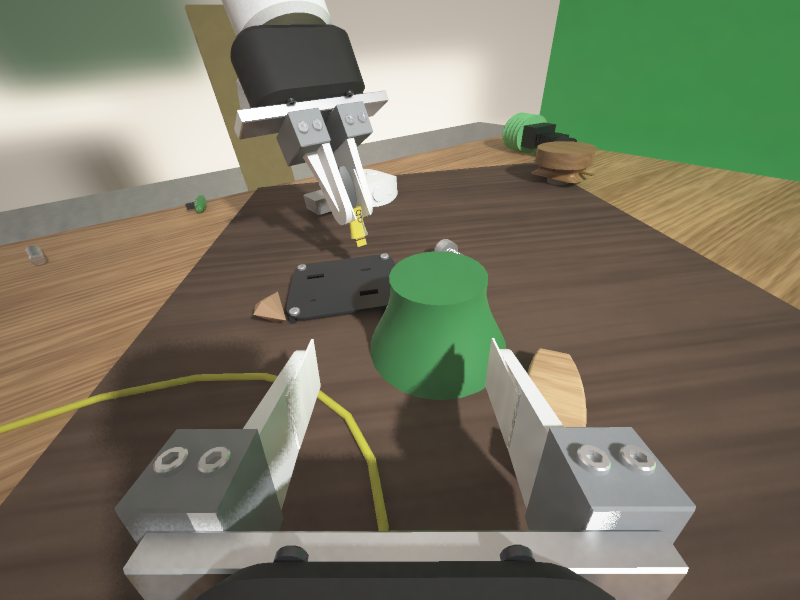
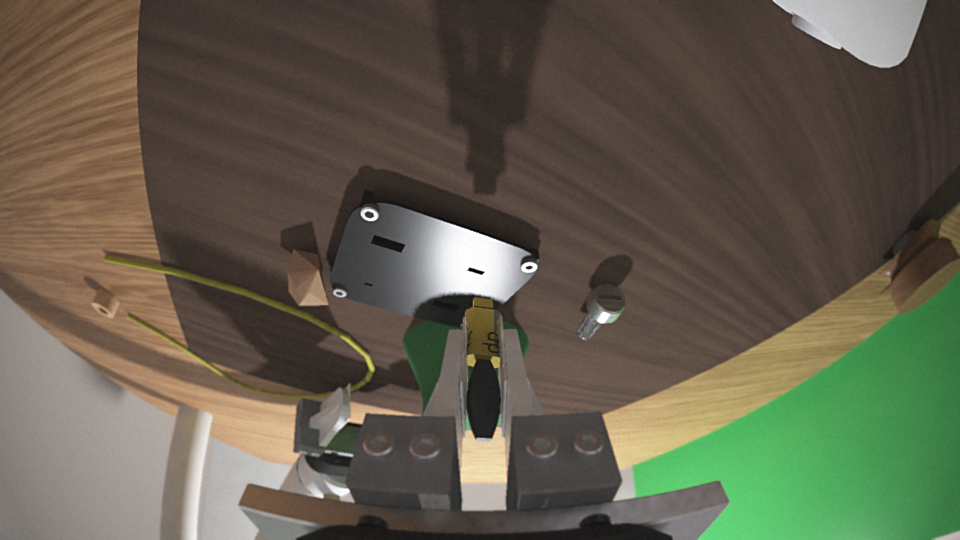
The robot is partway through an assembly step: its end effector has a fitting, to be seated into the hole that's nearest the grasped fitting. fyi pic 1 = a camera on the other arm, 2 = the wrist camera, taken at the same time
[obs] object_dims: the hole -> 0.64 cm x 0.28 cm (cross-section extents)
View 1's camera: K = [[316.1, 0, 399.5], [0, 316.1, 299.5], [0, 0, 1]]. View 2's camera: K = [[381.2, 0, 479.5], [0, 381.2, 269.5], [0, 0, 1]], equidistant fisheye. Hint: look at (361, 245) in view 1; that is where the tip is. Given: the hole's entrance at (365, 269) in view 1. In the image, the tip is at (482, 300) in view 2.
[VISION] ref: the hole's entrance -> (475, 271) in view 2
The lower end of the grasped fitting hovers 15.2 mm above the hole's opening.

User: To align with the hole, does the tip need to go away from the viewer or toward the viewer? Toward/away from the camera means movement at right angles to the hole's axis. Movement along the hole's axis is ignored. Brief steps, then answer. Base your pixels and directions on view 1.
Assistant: View 1: tip at (361, 245), hole at (365, 269)
View 2: tip at (482, 300), hole at (475, 271)
Let g be the gap along the axis, d the offset away from view 1's camera, and s the offset to the right in view 1
s ≈ -0.1 mm
In view 1 it looks 15.6 mm out along the axis: 0.86 g + 0.51 d = 15.6
In view 2 it looks 9.5 mm out along the axis: 0.8 g - 0.53 d + 0.27 s = 9.5
Solving: g = 15.2 mm, d = 5.0 mm
Answer: Toward
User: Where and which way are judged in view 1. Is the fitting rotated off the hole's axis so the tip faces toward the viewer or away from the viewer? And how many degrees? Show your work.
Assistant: If it were straight, the fitting would be seen about 63° from end-on
It's seen about 74° from end-on
Its tail end leans 74 - 63 = 11° away from the viewer, so its tip points toward the viewer
Answer: Toward, 11 degrees
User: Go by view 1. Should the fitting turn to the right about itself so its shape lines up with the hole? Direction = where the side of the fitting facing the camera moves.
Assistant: No
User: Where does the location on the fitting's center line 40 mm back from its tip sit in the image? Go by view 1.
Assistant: (345, 180)
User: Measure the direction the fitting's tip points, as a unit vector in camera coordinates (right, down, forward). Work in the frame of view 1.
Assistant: [0.19, 0.87, 0.46]
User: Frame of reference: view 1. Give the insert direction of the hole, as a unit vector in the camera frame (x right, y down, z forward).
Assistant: [0.06, 0.80, 0.60]
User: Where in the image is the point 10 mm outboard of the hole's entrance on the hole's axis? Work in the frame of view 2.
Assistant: (475, 294)
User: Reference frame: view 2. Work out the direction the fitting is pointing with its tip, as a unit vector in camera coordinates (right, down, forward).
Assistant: [0.00, -0.66, 0.75]
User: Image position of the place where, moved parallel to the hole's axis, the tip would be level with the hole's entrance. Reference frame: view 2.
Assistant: (482, 263)
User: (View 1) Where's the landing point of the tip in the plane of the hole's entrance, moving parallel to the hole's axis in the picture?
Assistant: (364, 265)
